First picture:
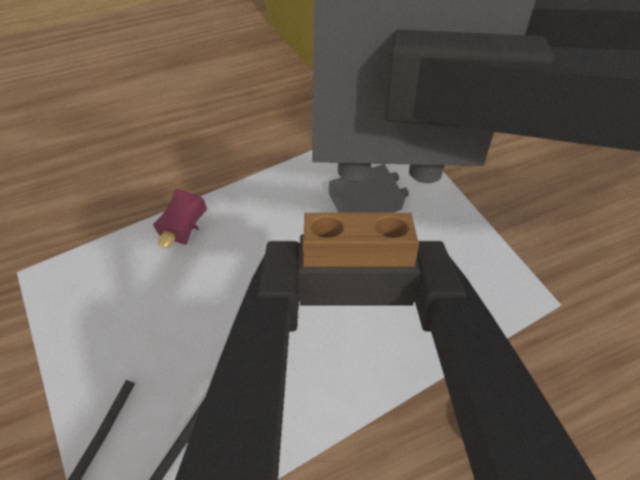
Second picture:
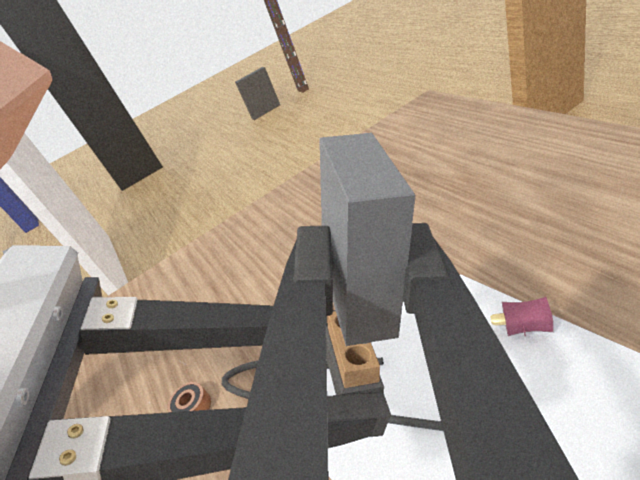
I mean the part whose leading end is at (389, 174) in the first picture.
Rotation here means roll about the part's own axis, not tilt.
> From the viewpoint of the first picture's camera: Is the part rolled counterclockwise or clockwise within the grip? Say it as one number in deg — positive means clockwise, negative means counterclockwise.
-10
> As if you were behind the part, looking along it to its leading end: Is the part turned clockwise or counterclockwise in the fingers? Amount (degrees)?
counterclockwise, 10°
